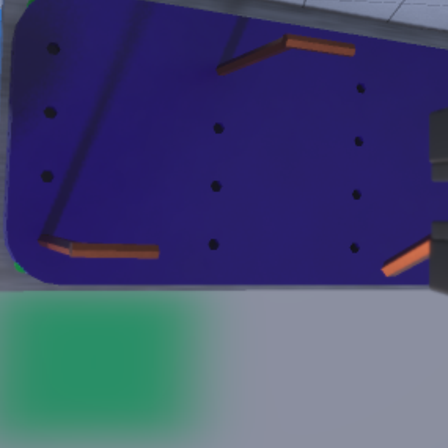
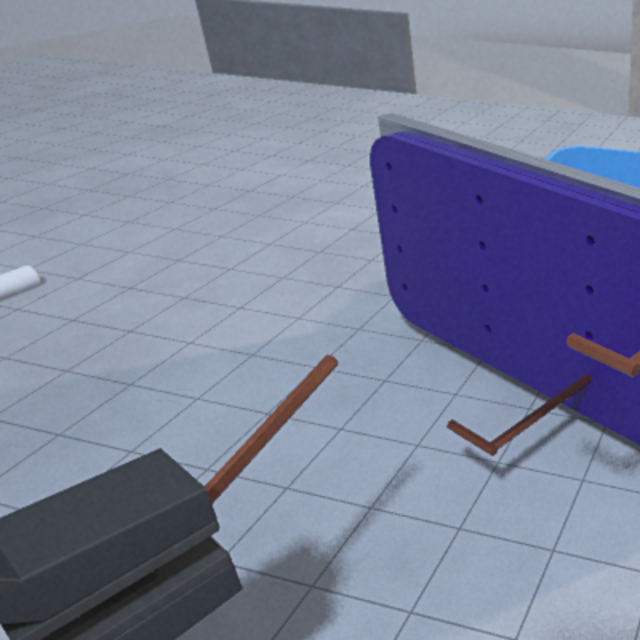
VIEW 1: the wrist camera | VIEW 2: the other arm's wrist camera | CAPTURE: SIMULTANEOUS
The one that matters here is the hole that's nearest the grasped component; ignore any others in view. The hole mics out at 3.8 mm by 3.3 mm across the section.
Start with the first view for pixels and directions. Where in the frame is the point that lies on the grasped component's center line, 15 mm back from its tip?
(420, 251)
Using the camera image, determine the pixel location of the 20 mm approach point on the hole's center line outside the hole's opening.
(240, 248)
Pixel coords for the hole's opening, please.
(213, 244)
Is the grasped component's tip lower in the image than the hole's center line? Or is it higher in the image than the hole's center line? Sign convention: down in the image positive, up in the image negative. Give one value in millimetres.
0.0
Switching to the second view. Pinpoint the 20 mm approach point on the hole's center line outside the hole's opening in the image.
(545, 263)
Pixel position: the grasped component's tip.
(332, 359)
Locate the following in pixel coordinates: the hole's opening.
(590, 240)
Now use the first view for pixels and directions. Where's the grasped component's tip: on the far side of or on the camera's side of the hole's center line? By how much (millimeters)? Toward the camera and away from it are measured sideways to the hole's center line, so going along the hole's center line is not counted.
Far side, 3.5 mm
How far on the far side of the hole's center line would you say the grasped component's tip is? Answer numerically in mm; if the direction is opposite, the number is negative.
+3.5
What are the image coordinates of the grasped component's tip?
(389, 268)
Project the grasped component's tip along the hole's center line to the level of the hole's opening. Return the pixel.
(224, 245)
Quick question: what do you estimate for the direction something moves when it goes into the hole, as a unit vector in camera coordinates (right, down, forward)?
[-0.43, 0.00, 0.90]
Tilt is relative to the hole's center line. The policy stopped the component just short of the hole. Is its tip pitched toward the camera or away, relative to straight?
Its tip is pitched away from the camera.
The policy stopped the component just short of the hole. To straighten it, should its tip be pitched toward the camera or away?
Its tip should be pitched toward the camera.
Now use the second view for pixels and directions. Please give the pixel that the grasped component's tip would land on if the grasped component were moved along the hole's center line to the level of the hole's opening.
(581, 236)
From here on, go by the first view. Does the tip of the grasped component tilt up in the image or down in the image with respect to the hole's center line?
Down
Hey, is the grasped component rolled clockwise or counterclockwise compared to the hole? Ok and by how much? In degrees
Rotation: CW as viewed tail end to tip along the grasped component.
Can't tell exactly from this view: probably between 25.0° clockwise and 9.0° counterclockwise. I'd look again from closer, or from another side.
